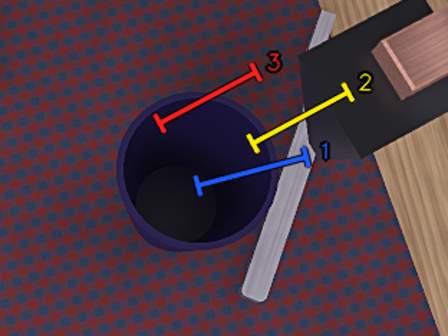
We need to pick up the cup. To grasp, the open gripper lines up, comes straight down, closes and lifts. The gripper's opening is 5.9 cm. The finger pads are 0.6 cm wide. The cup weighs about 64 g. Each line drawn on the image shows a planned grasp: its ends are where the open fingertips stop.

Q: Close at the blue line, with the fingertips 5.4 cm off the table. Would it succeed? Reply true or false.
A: true
